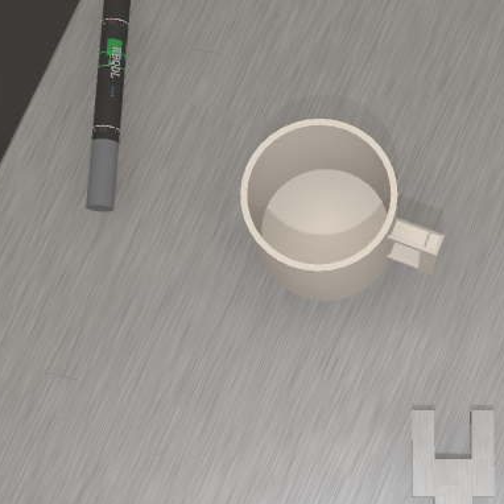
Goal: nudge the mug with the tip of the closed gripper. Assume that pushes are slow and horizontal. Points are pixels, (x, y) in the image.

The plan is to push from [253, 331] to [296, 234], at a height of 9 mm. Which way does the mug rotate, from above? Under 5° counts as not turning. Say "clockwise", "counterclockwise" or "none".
clockwise
